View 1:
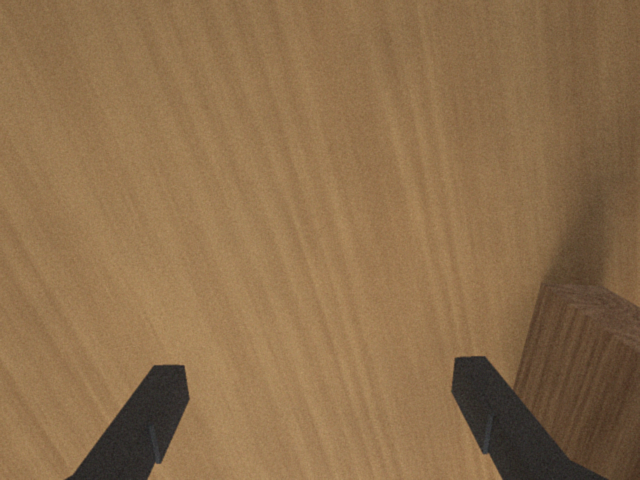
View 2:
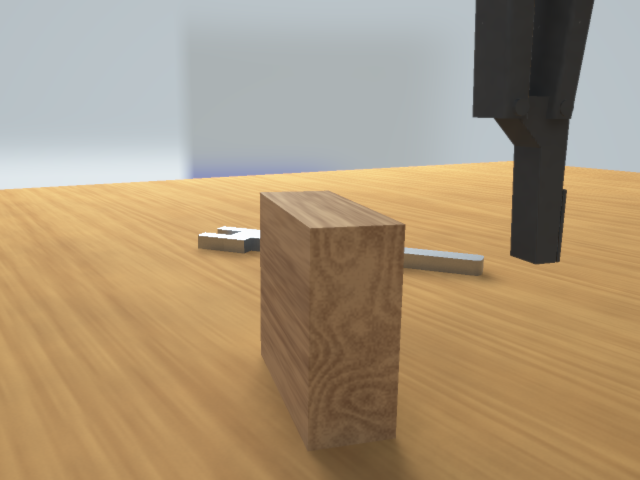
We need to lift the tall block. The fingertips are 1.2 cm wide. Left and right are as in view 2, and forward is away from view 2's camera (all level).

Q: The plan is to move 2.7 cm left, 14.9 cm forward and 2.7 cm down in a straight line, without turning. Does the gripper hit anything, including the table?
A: No.
